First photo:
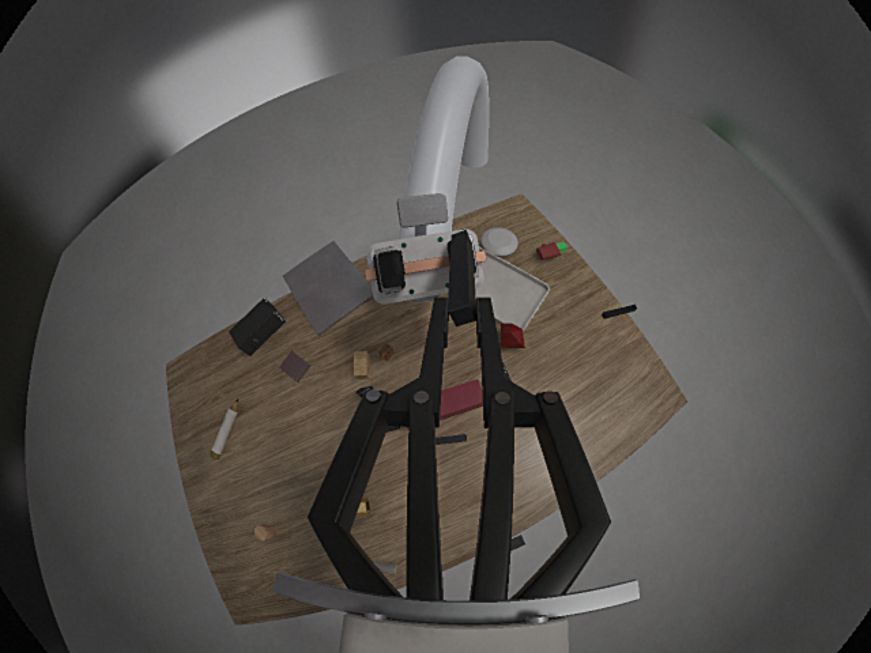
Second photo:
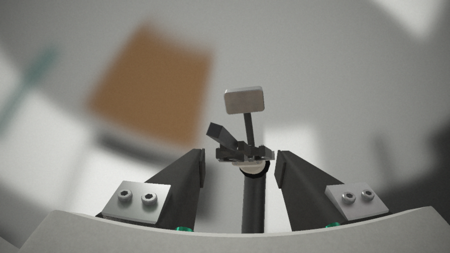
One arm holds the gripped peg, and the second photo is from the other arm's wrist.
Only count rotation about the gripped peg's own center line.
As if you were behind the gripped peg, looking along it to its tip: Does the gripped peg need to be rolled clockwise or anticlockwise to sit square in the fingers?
Clockwise
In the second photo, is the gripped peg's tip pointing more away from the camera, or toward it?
Toward
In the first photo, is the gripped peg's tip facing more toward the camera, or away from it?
Away
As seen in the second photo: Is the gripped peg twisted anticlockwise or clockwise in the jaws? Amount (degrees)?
Clockwise, 22°
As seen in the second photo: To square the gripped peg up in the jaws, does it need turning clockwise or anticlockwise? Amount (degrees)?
Anticlockwise, 22°
